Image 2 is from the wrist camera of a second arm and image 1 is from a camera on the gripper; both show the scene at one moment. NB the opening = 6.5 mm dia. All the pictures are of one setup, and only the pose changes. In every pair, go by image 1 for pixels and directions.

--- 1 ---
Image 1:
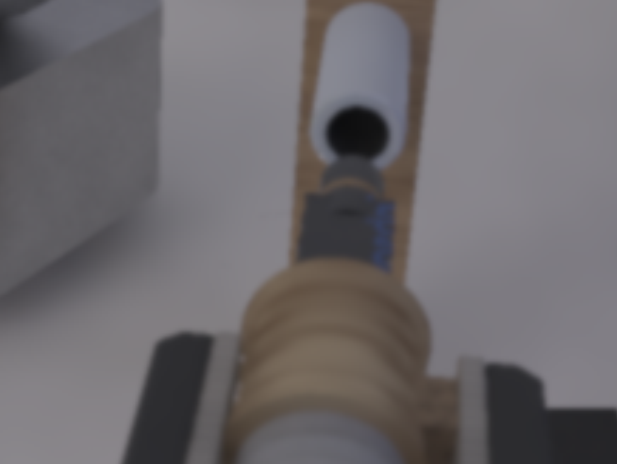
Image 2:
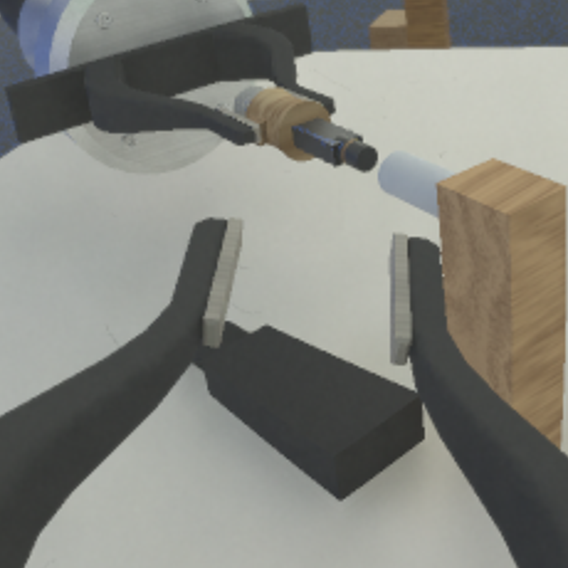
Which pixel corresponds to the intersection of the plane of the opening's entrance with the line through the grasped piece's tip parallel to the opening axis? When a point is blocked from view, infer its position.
(357, 134)

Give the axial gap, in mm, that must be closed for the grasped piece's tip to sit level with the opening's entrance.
10 mm

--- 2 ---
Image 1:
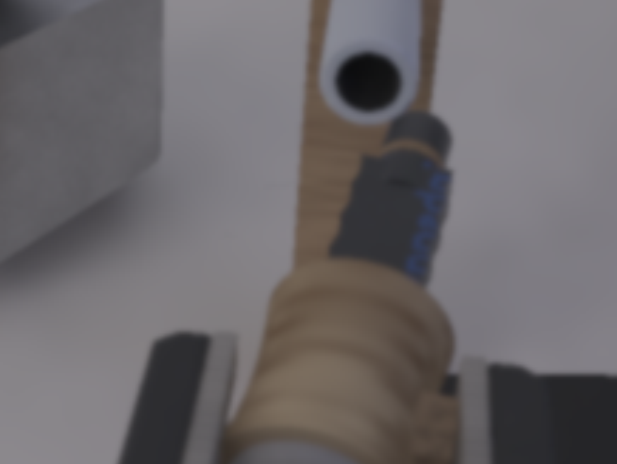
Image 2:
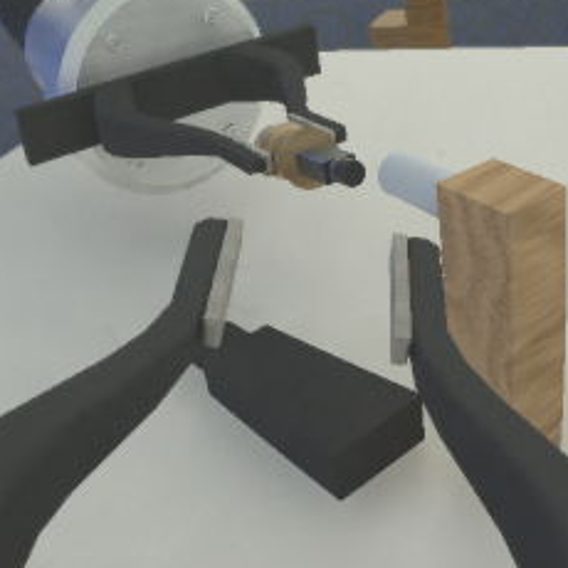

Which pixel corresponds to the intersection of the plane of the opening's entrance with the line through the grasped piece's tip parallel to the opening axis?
(421, 97)

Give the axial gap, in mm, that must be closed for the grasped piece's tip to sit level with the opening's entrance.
8 mm

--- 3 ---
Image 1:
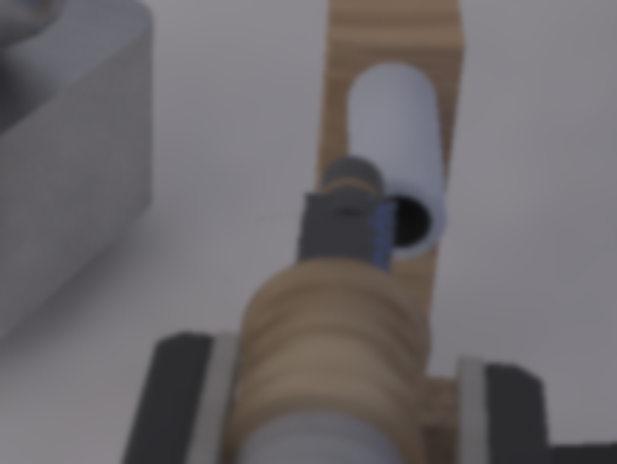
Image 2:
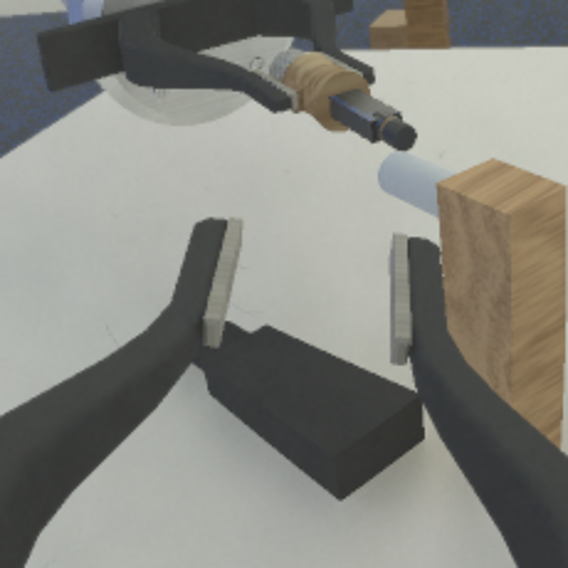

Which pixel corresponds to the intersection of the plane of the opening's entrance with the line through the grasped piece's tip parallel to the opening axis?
(352, 172)

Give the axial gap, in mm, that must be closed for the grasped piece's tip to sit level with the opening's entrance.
2 mm
